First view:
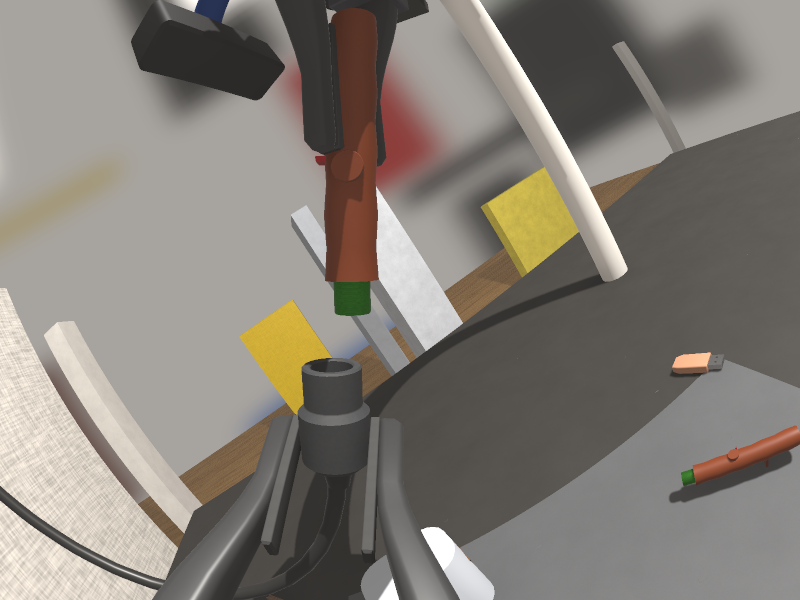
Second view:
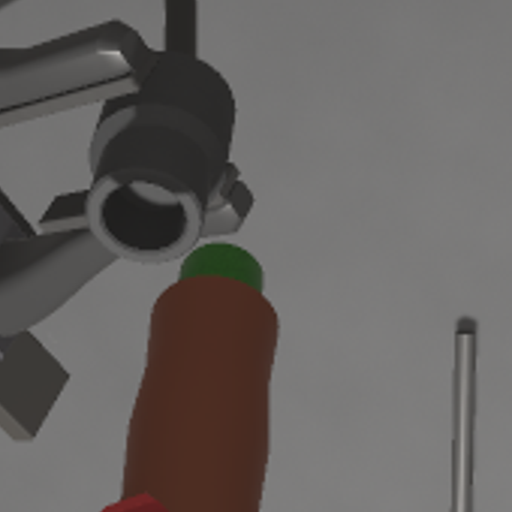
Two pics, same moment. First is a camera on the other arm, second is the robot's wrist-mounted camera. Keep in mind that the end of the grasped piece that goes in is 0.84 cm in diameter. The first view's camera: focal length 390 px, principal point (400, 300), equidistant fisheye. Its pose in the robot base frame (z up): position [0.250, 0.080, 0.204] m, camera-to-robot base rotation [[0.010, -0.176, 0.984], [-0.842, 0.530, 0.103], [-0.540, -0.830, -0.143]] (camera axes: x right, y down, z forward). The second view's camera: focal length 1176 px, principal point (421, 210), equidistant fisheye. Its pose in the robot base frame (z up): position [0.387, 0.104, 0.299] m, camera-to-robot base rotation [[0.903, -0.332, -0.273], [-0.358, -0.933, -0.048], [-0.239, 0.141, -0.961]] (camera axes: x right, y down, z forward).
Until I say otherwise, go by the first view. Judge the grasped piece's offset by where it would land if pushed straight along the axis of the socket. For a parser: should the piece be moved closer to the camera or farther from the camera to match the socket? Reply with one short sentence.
It should be moved closer to the camera.
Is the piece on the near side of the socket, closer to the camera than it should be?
No
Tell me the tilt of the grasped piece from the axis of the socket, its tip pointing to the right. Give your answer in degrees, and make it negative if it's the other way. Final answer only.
1
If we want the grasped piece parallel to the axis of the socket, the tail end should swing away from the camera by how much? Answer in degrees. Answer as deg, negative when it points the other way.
0
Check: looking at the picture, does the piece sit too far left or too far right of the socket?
Too far right
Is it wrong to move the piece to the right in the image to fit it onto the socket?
Yes
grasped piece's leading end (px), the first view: (352, 313)
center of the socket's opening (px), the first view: (331, 365)
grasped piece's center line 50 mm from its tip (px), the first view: (351, 99)
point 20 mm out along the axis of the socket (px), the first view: (328, 270)
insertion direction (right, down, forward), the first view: [0.00, 0.99, 0.12]
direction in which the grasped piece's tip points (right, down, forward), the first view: [0.01, 0.99, 0.12]
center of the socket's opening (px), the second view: (143, 219)
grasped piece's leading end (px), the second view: (222, 274)
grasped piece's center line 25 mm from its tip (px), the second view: (195, 465)
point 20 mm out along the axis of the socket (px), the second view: (113, 349)
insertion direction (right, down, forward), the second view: [-0.04, -0.60, 0.80]
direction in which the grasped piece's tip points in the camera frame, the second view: [-0.04, -0.60, 0.80]
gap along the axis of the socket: 9.9 mm
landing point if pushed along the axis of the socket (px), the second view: (230, 213)
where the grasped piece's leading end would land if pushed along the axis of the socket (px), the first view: (353, 355)
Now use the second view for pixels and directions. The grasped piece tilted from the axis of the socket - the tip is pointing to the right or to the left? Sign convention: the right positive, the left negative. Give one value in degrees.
0
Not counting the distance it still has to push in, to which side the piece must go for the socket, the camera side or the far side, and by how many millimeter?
To the far side, 3.0 mm.
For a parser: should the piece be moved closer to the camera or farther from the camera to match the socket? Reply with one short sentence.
It should be moved farther from the camera.
